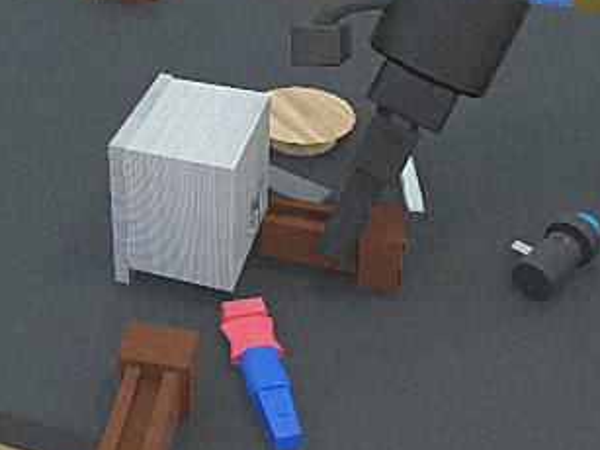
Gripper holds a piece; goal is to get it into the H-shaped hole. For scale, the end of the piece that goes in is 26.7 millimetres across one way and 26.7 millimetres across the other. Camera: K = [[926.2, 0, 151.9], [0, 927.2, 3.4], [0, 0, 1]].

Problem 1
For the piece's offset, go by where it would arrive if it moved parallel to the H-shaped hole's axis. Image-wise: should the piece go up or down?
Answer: Up
